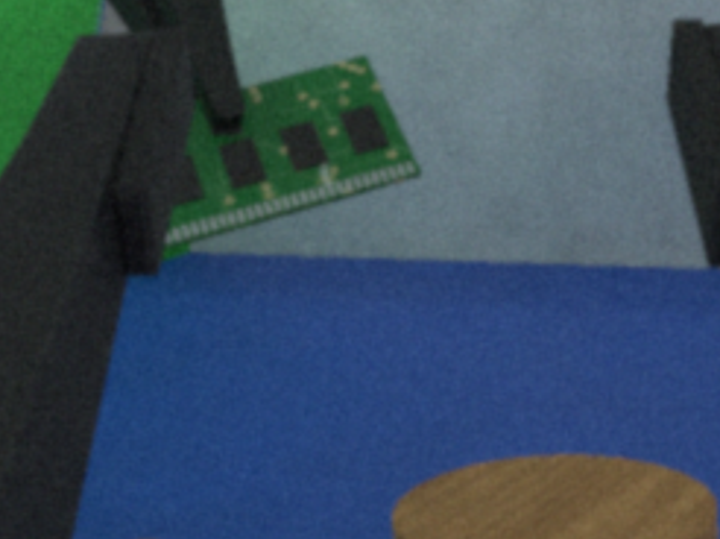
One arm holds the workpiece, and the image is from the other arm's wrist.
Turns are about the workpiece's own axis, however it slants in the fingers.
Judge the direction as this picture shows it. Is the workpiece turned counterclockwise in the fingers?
Yes
